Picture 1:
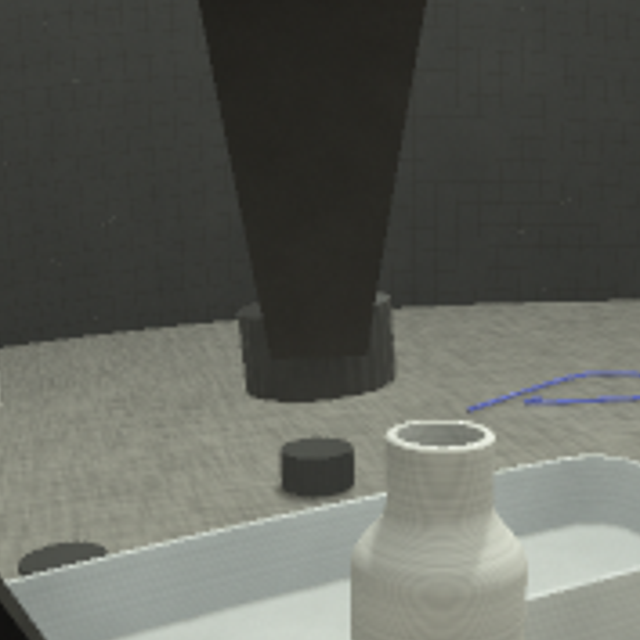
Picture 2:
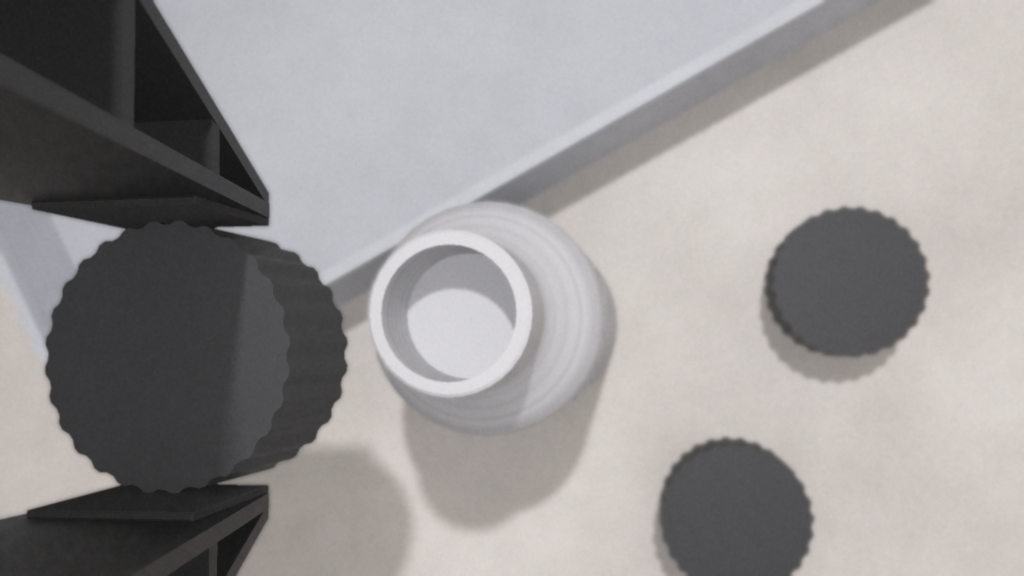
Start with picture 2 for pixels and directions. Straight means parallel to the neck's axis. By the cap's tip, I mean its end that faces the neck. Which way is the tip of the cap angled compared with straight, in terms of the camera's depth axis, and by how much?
Toward the camera, 4°

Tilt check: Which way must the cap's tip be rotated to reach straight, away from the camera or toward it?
The tip must be rotated 4° away from the camera.

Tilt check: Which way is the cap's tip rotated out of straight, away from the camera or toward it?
The tip is rotated 4° toward the camera.

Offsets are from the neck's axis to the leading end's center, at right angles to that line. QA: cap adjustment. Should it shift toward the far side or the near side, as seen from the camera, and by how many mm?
Near side, 23.6 mm

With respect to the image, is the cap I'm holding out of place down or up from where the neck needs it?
down

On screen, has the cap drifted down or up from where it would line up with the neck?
Down
